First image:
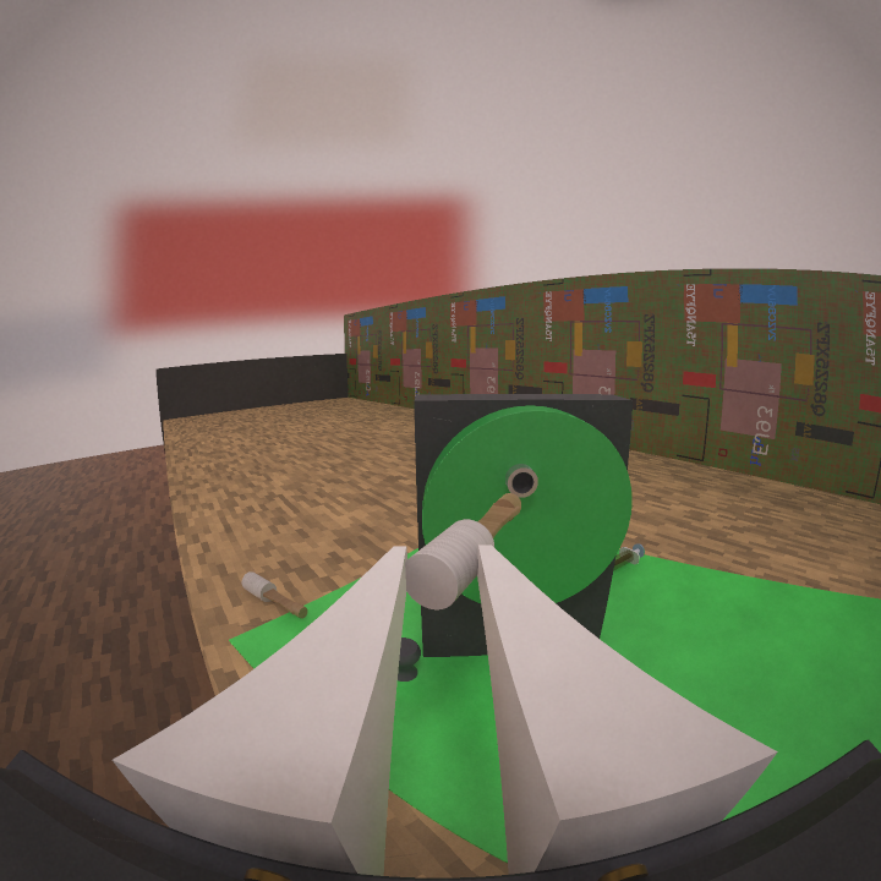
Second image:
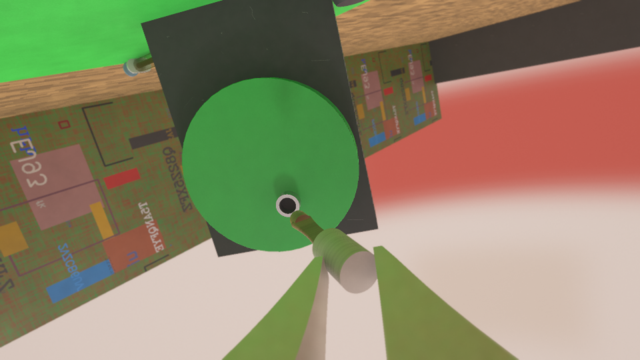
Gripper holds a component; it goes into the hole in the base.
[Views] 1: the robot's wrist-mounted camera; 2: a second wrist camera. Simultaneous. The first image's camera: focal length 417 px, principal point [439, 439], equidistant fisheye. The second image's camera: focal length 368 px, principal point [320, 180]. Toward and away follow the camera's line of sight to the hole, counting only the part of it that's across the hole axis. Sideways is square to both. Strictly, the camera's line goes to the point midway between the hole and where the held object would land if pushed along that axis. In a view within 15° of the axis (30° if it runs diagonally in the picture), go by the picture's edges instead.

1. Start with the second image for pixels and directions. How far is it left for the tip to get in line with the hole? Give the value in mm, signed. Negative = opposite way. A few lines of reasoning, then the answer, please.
Tip at [297, 218], hole at [287, 205]
Gap along the axis ≈ 26.0 mm
Pushed straight in, it lands at [303, 202]
Its miss has a component of 13.5 px right
Scale that way ≈ 1.63 px/mm
Offset = 13.5 / 1.63 = 8.3 mm
Answer: 8.3
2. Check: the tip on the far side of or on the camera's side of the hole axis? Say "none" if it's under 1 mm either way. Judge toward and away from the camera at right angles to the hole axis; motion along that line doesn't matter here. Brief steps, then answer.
The second image: tip at [297, 218], hole at [287, 205]
The first image: tip at [510, 503], hole at [522, 482]
Let g be the gap along the axis, d the offset away from the second image's camera, and s the offset to the right in the second image
s ≈ 8.3 mm
In the second image it looks 3.7 mm out along the axis: 0.38 g + 0.92 d - 0.04 s = 3.7
In the first image it looks 4.5 mm out along the axis: 0.37 g - 0.32 d - 0.87 s = 4.5
Solving: g = 26.1 mm, d = -6.4 mm
Answer: camera's side
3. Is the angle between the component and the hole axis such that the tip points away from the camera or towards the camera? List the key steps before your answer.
Tip at [297, 218]
50 mm back along its center line: [336, 252]
If it were straight, that would be at [280, 263]
The difference has a component of 26.2 px towards the camera
At about 2.15 px/mm, that's 26.2 / 2.15 = 12.2 mm
Its tail end leans asin(12.2 / 50) = 14° that way, so its tip points away from the camera
Answer: away
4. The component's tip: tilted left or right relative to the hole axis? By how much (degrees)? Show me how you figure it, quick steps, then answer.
Tip at [297, 218]
50 mm back along its center line: [336, 252]
If it were straight, that would be at [280, 263]
The difference has a component of 47.2 px right
At about 2.39 px/mm, that's 47.2 / 2.39 = 19.7 mm
Its tail end leans asin(19.7 / 50) = 23° that way, so its tip points left
Answer: left, 23°
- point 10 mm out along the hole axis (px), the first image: [527, 489]
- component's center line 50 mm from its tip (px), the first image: [461, 552]
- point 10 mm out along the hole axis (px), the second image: [284, 211]
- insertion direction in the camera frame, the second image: [0.09, -0.28, 0.96]
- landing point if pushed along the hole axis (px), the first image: [501, 483]
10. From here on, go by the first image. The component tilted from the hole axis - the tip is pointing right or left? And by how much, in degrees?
right, 22°
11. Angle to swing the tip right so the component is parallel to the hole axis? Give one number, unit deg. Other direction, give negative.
-22
